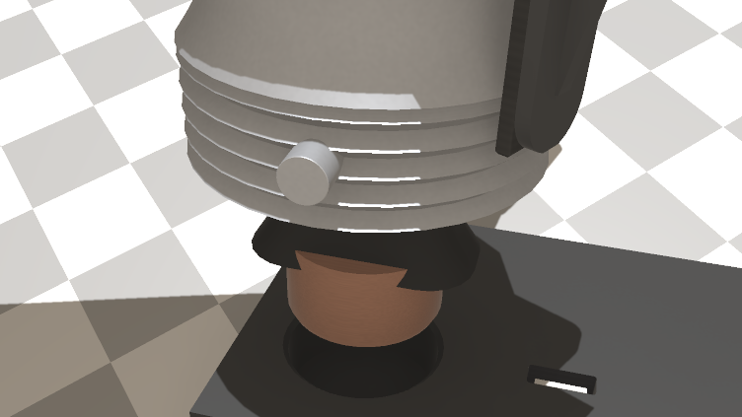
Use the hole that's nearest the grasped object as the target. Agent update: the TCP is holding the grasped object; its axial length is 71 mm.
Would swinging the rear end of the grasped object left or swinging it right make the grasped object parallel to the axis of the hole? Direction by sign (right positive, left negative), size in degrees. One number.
0

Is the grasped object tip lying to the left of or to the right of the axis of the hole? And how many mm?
0 mm

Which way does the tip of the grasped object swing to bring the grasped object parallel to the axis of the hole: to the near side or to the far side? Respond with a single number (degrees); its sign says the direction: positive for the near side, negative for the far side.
0
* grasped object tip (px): [364, 299]
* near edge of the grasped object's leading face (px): [363, 347]
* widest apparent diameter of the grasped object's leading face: 145 px
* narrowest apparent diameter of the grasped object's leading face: 87 px
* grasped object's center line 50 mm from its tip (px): [372, 35]
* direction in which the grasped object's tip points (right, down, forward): [-0.04, 0.82, 0.57]
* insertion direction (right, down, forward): [-0.04, 0.82, 0.57]
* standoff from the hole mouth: 10 mm
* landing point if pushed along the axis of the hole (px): [363, 341]
